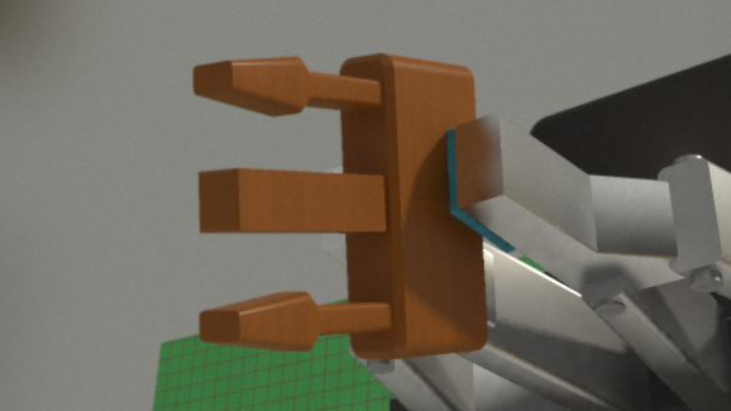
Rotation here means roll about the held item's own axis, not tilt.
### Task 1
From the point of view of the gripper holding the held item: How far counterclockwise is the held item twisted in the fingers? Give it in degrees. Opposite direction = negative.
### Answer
12.3
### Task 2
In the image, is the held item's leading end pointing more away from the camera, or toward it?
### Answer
Toward
